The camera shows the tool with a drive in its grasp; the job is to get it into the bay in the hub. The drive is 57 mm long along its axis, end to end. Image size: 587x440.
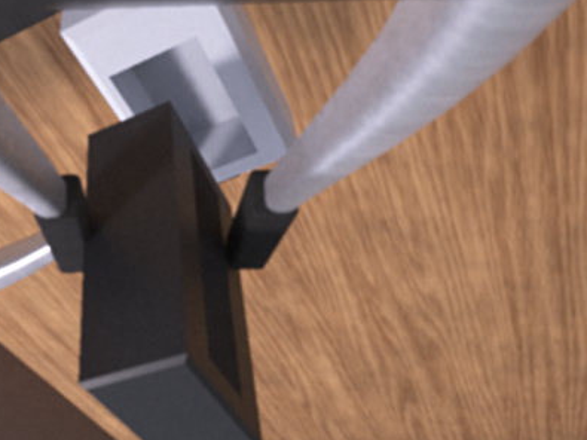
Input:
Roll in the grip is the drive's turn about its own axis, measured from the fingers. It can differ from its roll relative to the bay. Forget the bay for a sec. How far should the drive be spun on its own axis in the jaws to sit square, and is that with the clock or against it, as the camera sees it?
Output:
26 degrees with the clock

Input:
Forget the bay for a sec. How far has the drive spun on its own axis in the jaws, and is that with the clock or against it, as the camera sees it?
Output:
26 degrees against the clock

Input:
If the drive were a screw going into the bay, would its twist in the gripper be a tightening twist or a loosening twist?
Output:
It would be a loosening twist of 26 degrees.

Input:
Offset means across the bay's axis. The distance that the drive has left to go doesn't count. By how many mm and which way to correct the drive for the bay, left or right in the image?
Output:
6 mm right

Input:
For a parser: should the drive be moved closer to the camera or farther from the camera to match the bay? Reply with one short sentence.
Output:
It should be moved closer to the camera.

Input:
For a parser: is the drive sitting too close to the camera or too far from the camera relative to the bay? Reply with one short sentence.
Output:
It is too far from the camera.
